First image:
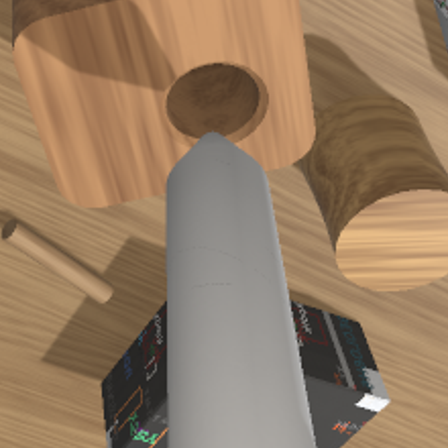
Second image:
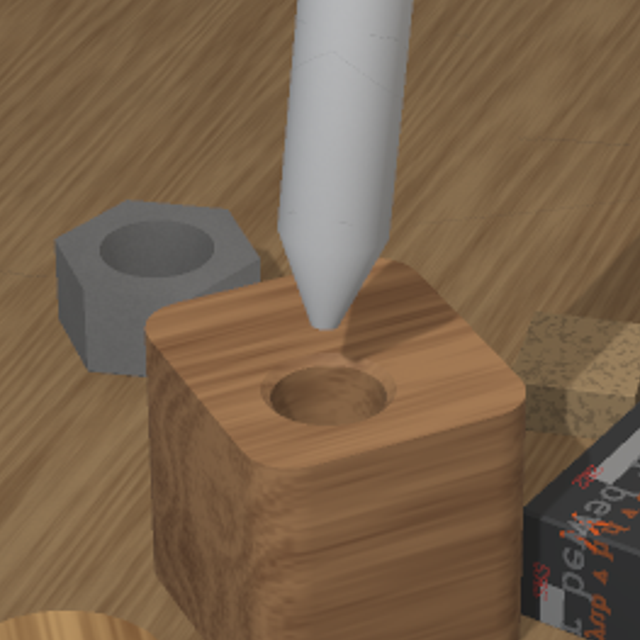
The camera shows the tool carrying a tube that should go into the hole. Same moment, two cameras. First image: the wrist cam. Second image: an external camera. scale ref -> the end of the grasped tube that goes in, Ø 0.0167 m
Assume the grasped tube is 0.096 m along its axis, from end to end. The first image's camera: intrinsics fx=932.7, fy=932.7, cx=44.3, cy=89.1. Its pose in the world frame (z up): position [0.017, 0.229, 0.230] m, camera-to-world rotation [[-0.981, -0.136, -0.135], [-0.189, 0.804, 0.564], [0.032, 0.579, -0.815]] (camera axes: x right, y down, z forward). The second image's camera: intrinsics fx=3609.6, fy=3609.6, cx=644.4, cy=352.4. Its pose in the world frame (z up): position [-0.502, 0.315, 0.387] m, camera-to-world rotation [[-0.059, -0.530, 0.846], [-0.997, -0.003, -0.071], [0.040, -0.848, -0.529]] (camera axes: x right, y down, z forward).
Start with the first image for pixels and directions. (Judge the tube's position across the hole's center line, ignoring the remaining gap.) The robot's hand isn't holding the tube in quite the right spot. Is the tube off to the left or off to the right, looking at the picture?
It's off to the left.
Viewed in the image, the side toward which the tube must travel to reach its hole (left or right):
Right
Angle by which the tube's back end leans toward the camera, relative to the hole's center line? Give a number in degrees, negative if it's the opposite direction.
9
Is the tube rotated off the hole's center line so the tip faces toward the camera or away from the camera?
away
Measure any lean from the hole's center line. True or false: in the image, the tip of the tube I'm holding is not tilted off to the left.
True
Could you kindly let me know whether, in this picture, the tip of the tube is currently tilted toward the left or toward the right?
The tip is tilted toward the right.
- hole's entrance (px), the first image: (213, 106)
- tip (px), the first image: (212, 141)
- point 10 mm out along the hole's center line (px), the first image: (223, 140)
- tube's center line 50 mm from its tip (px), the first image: (230, 340)
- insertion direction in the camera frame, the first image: [-0.03, -0.58, 0.81]
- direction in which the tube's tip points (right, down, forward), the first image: [0.11, -0.47, 0.87]
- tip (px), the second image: (324, 324)
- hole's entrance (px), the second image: (328, 388)
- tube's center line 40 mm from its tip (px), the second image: (348, 73)
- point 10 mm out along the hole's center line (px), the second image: (328, 332)
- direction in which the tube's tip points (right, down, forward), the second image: [-0.12, 0.92, 0.38]
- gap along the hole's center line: 10.2 mm
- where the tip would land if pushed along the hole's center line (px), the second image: (325, 381)
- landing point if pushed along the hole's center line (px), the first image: (202, 107)
